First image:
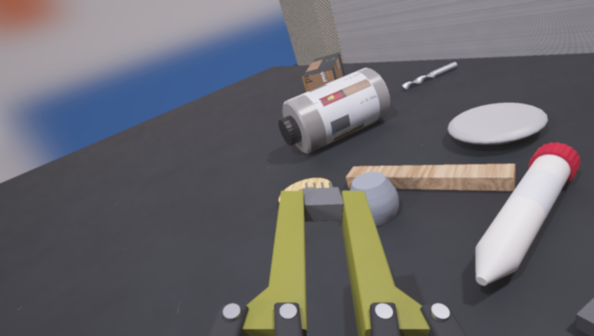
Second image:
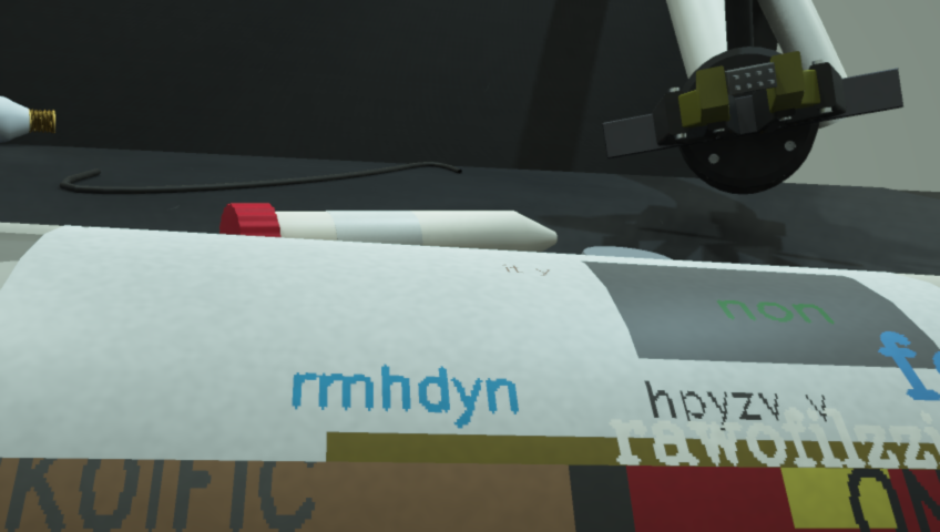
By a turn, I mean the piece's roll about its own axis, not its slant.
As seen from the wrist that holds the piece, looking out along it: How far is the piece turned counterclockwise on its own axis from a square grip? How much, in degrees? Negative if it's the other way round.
0

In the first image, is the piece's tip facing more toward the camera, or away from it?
away
